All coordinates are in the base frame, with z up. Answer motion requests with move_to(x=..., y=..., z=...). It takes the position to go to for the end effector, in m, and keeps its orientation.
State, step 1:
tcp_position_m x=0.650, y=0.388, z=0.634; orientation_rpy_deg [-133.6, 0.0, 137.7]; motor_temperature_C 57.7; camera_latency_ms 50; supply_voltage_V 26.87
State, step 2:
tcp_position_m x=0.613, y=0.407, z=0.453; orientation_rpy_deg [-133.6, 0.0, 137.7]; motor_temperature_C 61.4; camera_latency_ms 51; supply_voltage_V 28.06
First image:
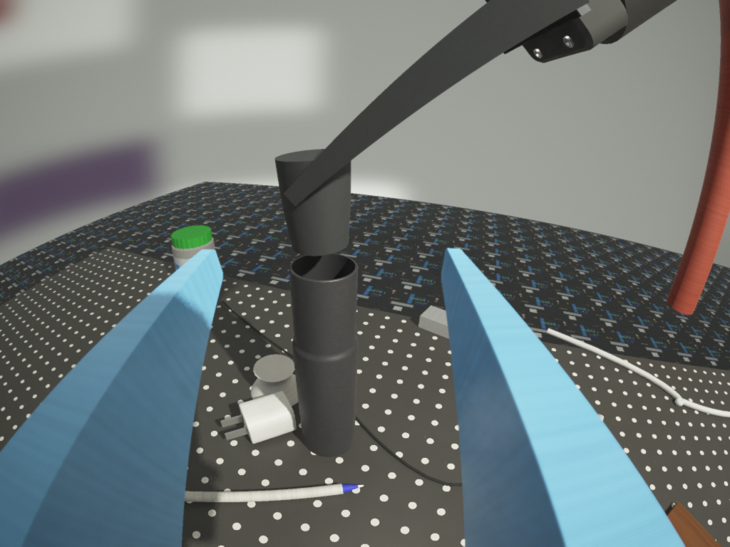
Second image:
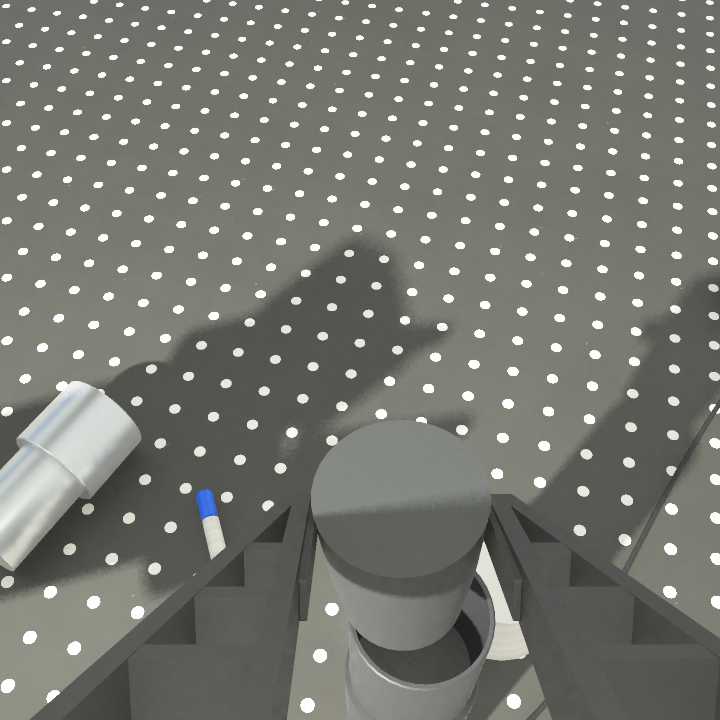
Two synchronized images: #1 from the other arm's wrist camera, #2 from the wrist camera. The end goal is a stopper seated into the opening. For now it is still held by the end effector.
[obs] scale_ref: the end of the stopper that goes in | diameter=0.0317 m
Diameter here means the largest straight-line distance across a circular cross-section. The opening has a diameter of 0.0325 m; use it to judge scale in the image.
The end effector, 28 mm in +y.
move_to(x=0.613, y=0.435, z=0.453)
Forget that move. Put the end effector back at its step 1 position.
move_to(x=0.650, y=0.388, z=0.634)
